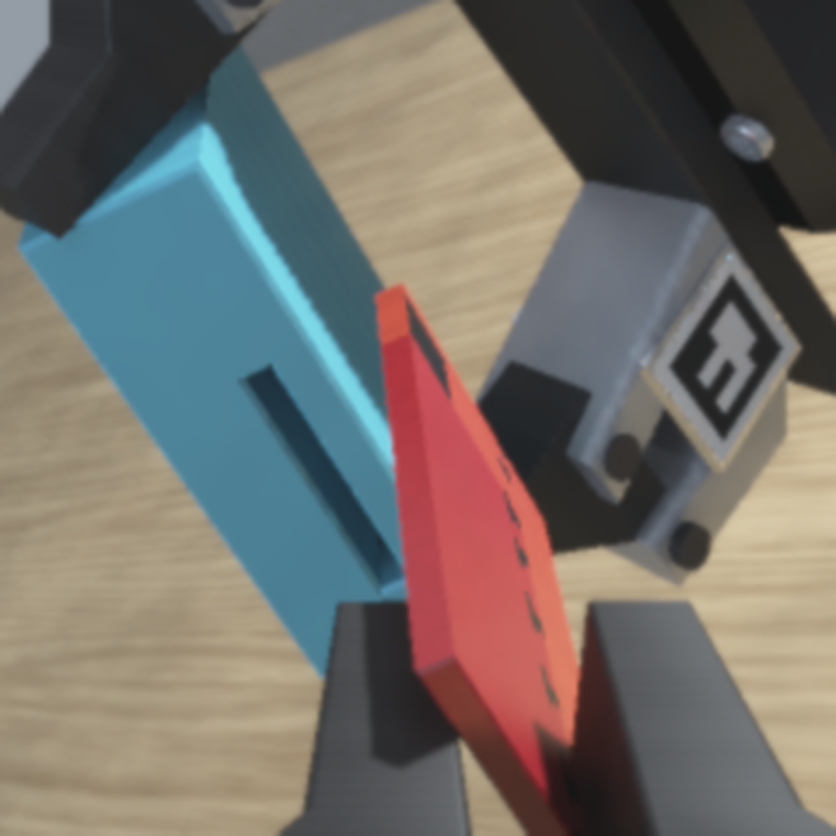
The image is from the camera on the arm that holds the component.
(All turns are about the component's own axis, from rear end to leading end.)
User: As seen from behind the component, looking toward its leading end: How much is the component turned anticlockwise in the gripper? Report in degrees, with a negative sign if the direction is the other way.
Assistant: +28

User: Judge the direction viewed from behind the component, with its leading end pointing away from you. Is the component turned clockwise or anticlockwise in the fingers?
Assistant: Anticlockwise
